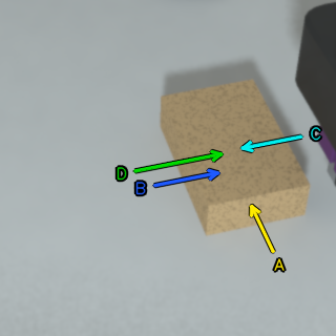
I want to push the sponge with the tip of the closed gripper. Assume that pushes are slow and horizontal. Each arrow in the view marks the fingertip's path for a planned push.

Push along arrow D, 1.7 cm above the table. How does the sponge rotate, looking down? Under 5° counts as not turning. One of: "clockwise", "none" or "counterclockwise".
none
